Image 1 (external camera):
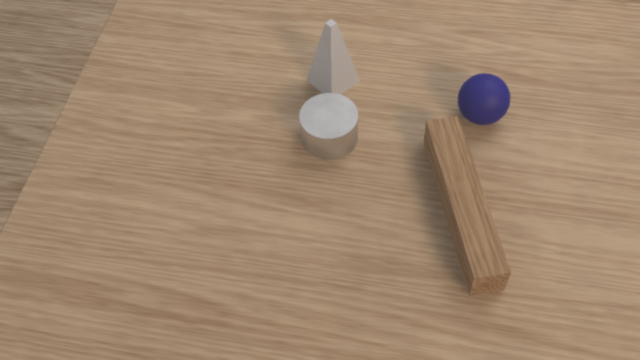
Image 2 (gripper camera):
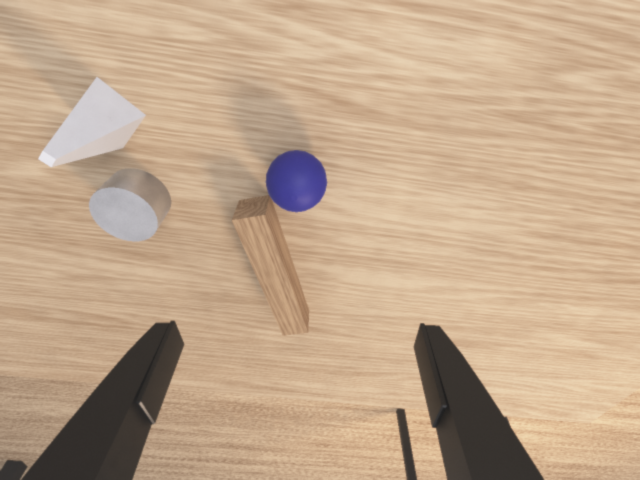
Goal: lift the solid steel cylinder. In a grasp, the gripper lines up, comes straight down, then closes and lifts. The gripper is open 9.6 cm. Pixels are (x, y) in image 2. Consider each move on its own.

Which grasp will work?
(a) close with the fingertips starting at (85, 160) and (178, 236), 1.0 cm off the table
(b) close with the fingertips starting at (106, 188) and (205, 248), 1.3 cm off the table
(a)

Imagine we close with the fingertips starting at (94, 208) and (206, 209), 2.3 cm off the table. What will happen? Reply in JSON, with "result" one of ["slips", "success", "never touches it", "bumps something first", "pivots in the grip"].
{"result": "success"}

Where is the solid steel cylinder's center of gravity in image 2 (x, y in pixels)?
(132, 205)

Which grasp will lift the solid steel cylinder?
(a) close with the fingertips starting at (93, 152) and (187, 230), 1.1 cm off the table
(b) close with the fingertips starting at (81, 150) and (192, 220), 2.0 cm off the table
(a)

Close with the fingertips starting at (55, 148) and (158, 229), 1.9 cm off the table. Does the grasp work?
Yes.

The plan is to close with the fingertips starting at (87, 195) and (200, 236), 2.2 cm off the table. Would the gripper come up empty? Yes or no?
No
